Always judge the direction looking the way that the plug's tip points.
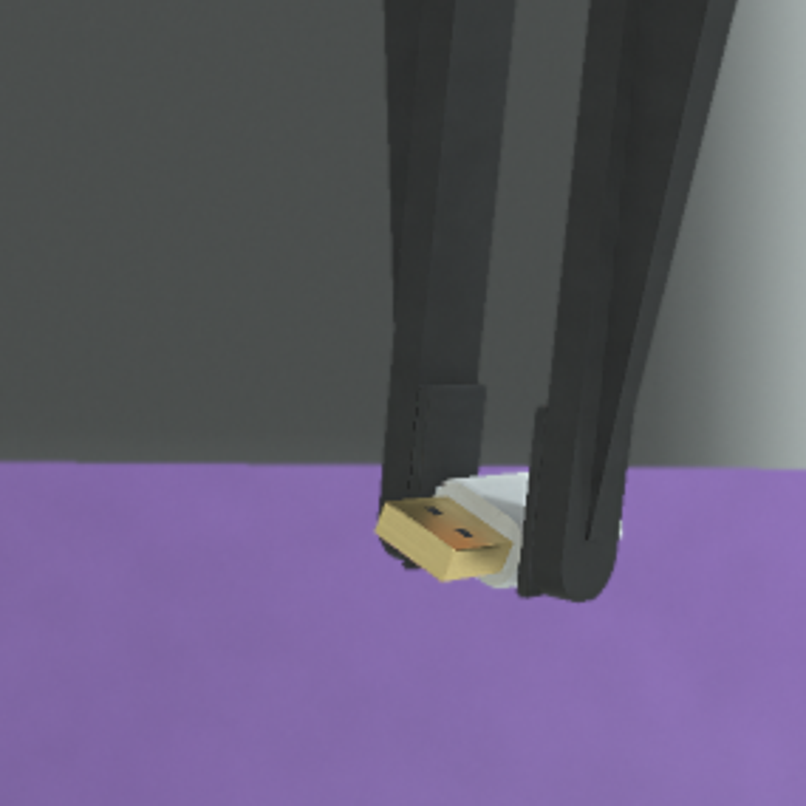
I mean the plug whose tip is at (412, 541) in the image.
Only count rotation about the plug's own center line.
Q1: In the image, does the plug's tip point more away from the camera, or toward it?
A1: toward
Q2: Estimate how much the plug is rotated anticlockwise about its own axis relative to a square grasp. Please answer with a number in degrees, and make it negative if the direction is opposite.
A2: 19.9
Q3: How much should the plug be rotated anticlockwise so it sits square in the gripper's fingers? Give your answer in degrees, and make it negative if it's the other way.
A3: -19.9
